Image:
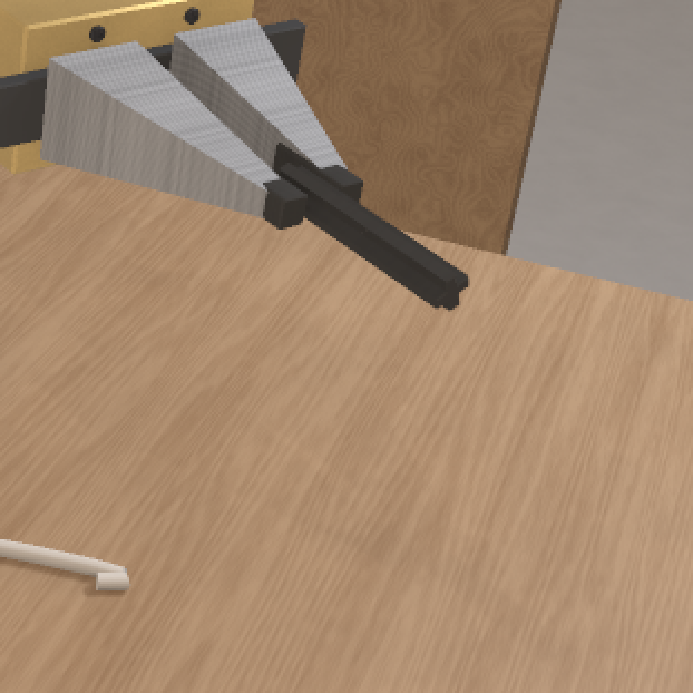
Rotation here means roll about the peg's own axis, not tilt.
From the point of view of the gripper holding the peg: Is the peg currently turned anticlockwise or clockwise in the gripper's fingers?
Clockwise
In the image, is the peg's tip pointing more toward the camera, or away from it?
Toward
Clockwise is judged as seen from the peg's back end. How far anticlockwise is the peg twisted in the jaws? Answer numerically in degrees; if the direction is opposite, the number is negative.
-23.6
